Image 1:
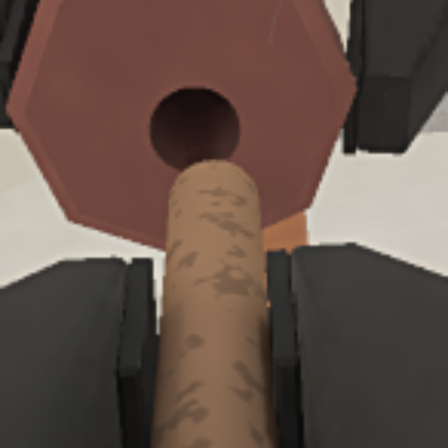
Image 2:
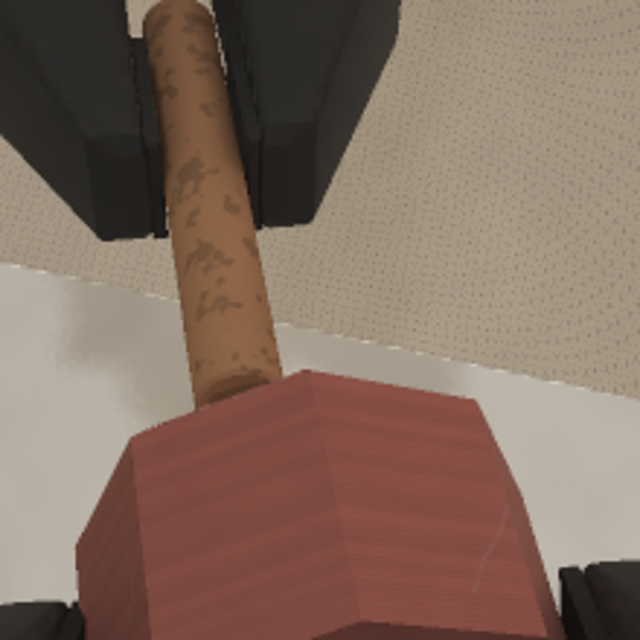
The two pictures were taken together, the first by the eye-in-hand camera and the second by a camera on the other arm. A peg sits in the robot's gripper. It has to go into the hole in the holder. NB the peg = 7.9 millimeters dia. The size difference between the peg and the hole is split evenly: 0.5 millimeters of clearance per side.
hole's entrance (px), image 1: (194, 130)
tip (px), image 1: (214, 200)
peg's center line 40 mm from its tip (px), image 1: (214, 431)
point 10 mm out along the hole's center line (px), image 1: (193, 165)
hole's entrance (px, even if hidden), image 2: (286, 522)
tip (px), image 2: (241, 402)
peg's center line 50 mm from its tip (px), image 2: (182, 50)
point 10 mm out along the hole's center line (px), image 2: (268, 424)
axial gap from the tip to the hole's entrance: 14.3 mm
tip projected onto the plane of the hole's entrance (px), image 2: (263, 538)
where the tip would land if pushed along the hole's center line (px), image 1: (214, 147)
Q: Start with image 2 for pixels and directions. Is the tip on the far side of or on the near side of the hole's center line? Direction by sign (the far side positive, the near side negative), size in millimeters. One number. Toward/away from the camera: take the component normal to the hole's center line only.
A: +1.7
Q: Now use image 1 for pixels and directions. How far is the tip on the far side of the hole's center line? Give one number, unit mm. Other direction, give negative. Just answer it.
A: +1.7
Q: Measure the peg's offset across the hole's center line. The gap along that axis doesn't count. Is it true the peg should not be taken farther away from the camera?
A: Yes
